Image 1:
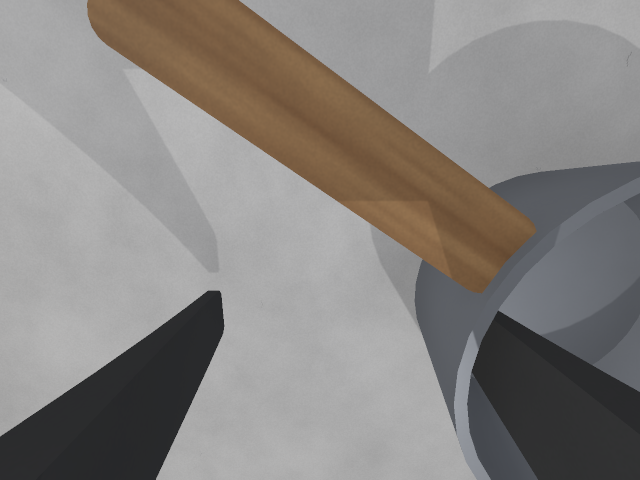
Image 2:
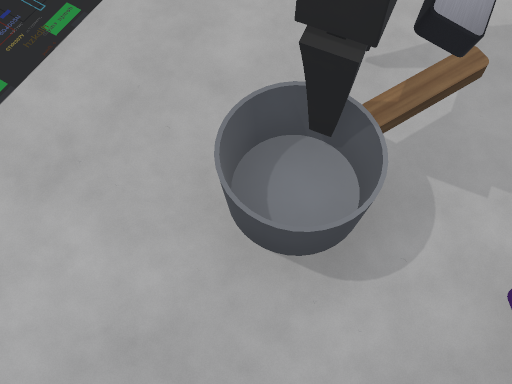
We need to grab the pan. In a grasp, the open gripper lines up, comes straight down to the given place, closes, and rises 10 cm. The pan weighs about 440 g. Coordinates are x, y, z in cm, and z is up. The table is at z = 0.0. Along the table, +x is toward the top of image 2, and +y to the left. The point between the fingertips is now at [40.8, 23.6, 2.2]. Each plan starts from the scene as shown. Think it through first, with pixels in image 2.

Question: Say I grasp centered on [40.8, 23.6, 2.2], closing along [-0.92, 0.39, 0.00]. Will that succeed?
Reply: Open fingertips: [321, 130] and [358, 48]
Their height above the table: 2.2 cm
Way in: clear.
The fingers overlap it by 3.7 cm from their tips.
Width at the pads: 0.8 cm
Once gripped, the pads press on it head-on.
Weight: about 440 g
Center of mass: [305, 172], 4.8 cm horizontally from the middle of where it's gripped
The pads can hold that.
Answer: Yes

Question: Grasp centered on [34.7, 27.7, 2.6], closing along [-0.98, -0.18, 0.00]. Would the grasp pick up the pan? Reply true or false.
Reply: Open fingertips: [279, 105] and [302, 203]
Their height above the table: 2.6 cm
Way in: clear.
The fingers overlap it by 3.4 cm from their tips.
Width at the pads: 0.8 cm
Once gripped, the pads press on it head-on.
Weight: about 440 g
Center of mass: [305, 172], 5.2 cm horizontally from the middle of where it's gripped
The pads can hold that.
Answer: true

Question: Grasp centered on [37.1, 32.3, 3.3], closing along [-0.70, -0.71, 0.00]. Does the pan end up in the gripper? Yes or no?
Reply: Open fingertips: [188, 85] and [268, 154]
Their height above the table: 3.3 cm
Way in: clear.
The fingers overlap it by 2.6 cm from their tips.
Width at the pads: 0.7 cm
Once gripped, the pads press on it head-on.
Weight: about 440 g
Center of mass: [305, 172], 5.8 cm horizontally from the middle of where it's gripped
The pads can hold that.
Answer: Yes

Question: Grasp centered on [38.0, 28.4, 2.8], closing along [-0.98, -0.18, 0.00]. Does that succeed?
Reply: Open fingertips: [269, 67] and [290, 160]
Their height above the table: 2.8 cm
Way in: clear.
The fingers overlap it by 3.1 cm from their tips.
Width at the pads: 0.7 cm
Once gripped, the pads press on it head-on.
Weight: about 440 g
Center of mass: [305, 172], 5.3 cm horizontally from the middle of where it's gripped
The pads can hold that.
Answer: Yes.

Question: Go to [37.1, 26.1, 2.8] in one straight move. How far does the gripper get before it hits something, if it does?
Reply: Path of the gripper's tip: [340, 88] to [310, 122]
Height above the table: 2.2 cm to 2.8 cm
Nothing is in the way.
Answer: All the way

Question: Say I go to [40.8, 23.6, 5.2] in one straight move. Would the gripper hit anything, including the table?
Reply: Path of the gripper's tip: [340, 88] to [346, 64]
Height above the table: 2.2 cm to 5.2 cm
Nothing is in the way.
Answer: No
